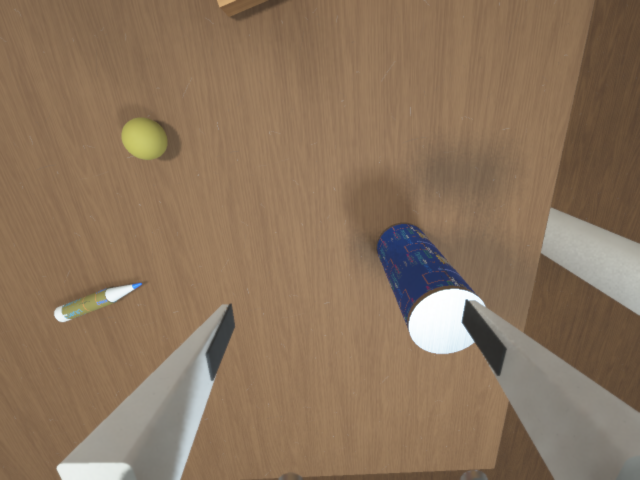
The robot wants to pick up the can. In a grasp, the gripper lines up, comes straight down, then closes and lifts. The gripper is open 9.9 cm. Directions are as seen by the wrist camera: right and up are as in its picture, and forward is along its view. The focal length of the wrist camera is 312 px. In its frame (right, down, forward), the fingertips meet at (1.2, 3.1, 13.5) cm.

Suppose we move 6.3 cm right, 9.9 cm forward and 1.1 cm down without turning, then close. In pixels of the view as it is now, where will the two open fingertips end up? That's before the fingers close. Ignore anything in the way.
(354, 297) and (486, 295)

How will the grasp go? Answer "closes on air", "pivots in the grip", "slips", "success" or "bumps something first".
success
